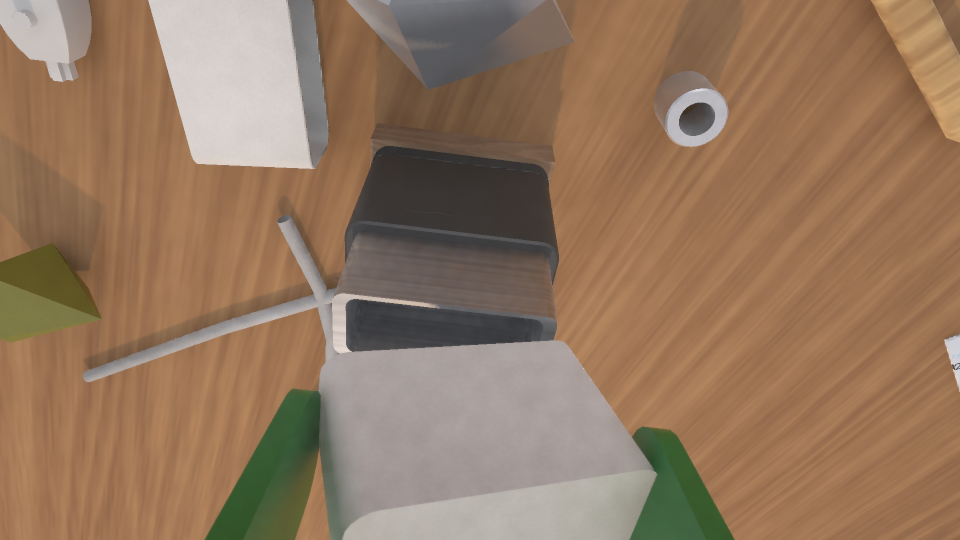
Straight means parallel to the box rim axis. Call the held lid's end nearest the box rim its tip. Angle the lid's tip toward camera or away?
toward
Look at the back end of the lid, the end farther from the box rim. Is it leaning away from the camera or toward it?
Toward it
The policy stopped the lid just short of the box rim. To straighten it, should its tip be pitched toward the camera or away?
Its tip should be pitched toward the camera.
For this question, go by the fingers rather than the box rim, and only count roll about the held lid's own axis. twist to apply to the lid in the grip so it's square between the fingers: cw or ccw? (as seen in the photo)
ccw
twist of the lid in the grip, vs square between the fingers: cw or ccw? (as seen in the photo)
cw
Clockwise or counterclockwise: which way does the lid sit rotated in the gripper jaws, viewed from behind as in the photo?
Clockwise
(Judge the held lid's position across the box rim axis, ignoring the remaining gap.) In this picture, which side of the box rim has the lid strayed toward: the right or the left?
It has strayed toward the right.
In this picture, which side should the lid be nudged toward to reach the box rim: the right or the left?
It should be nudged toward the left.
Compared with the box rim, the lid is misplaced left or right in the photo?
Right
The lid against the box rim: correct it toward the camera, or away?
toward the camera
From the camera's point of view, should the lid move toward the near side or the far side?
Toward the near side.
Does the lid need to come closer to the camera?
Yes.
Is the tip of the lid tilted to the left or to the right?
The tip is tilted to the left.
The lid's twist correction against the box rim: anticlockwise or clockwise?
The twist correction is anticlockwise.
